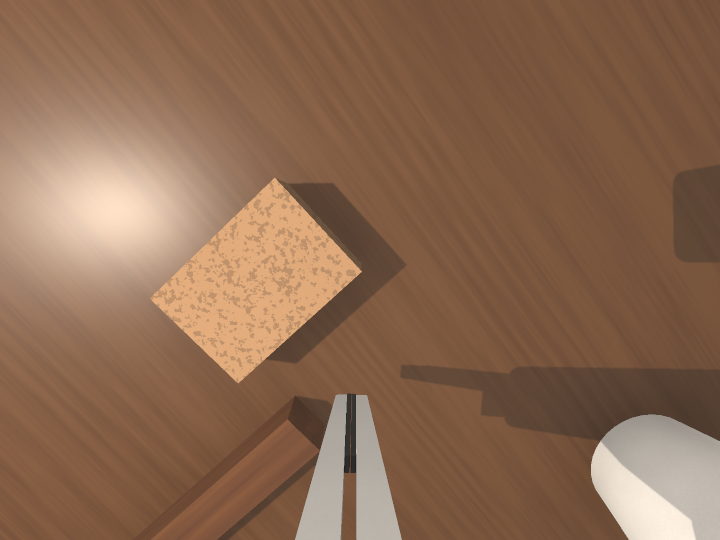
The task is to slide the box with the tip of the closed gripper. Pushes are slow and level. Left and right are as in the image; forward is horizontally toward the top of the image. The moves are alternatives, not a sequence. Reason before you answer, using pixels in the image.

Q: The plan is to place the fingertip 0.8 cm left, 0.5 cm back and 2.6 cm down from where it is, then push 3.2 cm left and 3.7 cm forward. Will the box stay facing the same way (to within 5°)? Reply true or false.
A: Center of mass: [263, 279]
Path: [335, 382] to [267, 309]
Looking along the push, its line passes 1.0 cm left of the center of mass.
Pushing on the left turns it clockwise.
Answer: false

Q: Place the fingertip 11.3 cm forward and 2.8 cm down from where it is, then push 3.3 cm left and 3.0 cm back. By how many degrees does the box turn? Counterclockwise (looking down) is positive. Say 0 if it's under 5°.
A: Center of mass: [263, 279]
Path: [351, 130] to [279, 199]
Looking along the push, its line passes 2.2 cm right of the center of mass.
Pushing on the right turns it counterclockwise.
Answer: 11

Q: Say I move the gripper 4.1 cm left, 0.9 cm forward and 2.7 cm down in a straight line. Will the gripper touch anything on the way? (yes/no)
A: Path of the gripper's tip: [351, 400] to [267, 355]
Height above the table: 3.7 cm to 1.0 cm
After 4.2 cm, a finger hits the box at [254, 366].
Answer: yes

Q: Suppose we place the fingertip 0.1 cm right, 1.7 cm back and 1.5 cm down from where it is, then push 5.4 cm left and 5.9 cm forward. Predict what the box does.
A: Center of mass: [263, 279]
Path: [353, 419] to [227, 294]
Looking along the push, its line passes 1.4 cm left of the center of mass.
Pushing on the left turns it clockwise.
Answer: It slides, and turns clockwise by about 40° (seen from above).

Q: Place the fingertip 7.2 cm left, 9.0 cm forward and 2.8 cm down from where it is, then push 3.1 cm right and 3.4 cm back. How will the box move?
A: Center of mass: [263, 279]
Path: [191, 182] to [263, 256]
Looking along the push, its line passes 0.6 cm left of the center of mass.
Pushing on the left turns it clockwise.
Answer: It slides, and turns clockwise by about 20° (seen from above).

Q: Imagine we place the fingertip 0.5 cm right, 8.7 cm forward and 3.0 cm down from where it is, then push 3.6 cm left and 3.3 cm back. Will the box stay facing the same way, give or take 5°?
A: Center of mass: [263, 279]
Path: [361, 191] to [284, 264]
Looking along the push, its line passes 0.1 cm left of the center of mass.
That leaves almost no lever to turn it.
Answer: Yes.

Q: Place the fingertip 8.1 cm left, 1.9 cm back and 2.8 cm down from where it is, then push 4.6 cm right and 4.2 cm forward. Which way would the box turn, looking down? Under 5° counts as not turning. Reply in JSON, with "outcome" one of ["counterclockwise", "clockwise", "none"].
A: Center of mass: [263, 279]
Path: [188, 408] to [277, 326]
Looking along the push, its line passes 2.1 cm right of the center of mass.
Pushing on the right turns it counterclockwise.
Answer: {"outcome": "counterclockwise"}
